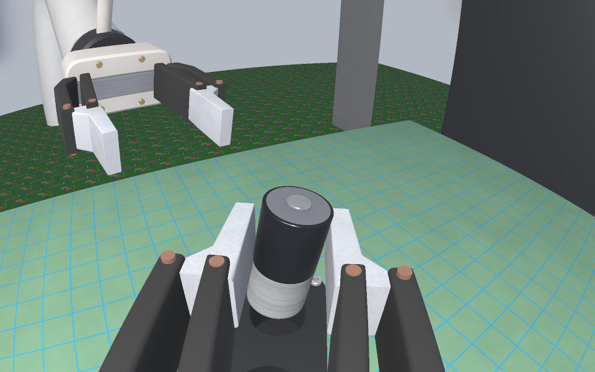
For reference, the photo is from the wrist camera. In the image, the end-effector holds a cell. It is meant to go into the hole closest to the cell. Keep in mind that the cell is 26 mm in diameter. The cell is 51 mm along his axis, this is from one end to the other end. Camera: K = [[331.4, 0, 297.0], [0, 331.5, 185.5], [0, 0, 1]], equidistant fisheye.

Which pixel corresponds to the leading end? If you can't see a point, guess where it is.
[275, 296]

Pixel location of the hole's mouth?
[277, 312]

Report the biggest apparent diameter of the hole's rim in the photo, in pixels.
58

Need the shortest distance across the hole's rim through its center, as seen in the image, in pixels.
44

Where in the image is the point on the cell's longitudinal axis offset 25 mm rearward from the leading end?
[285, 255]

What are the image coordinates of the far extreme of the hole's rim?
[277, 291]

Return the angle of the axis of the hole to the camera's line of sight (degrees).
38

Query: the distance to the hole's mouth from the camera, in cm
16.5 cm

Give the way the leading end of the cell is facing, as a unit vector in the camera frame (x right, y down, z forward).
[-0.20, 0.85, 0.49]

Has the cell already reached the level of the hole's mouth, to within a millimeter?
no

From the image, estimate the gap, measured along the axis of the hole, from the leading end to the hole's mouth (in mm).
16

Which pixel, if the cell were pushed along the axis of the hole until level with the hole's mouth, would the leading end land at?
[275, 317]

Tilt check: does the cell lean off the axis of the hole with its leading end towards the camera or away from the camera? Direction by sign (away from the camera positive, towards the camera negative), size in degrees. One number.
0

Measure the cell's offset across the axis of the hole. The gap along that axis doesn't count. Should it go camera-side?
No.

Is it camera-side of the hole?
Yes.

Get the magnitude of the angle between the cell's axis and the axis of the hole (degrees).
9
